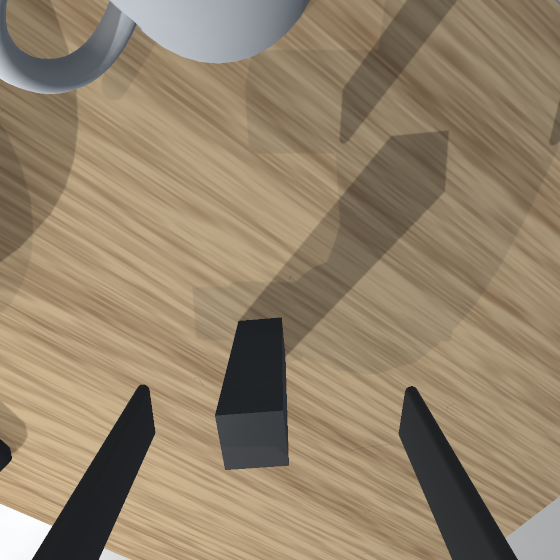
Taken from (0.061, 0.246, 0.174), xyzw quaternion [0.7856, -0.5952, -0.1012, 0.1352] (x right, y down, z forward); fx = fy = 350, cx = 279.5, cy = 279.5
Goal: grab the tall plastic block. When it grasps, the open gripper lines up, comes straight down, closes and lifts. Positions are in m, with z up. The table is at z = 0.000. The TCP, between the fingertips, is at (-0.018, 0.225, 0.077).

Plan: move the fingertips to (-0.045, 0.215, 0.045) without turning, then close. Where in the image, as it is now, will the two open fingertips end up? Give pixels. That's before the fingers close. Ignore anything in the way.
(189, 413) and (375, 414)

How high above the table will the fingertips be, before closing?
0.045 m

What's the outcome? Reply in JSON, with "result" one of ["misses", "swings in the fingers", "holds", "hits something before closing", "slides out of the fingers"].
{"result": "holds"}
